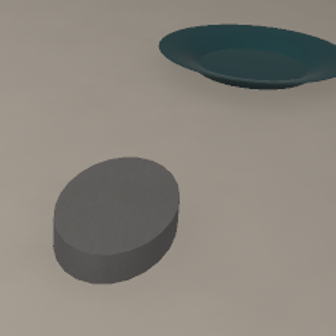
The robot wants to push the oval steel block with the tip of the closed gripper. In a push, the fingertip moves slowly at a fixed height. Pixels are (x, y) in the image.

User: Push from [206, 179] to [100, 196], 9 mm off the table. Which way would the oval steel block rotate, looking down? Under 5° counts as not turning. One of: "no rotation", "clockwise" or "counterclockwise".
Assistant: counterclockwise
